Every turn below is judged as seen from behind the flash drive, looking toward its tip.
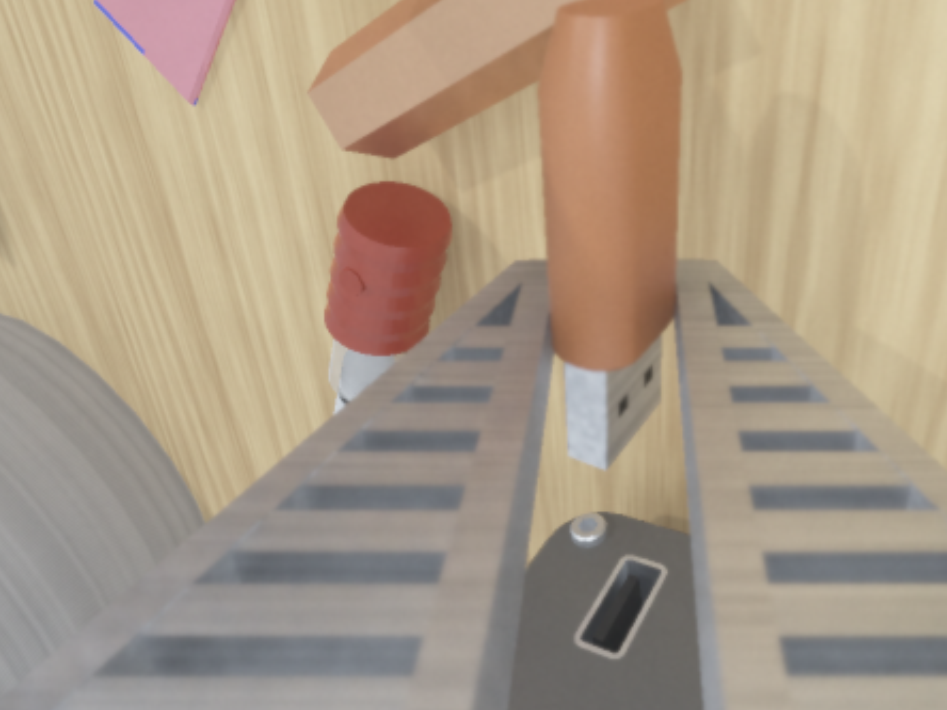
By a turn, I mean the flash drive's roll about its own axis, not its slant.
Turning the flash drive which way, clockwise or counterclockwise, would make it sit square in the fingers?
counterclockwise
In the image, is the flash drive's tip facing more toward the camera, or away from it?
away
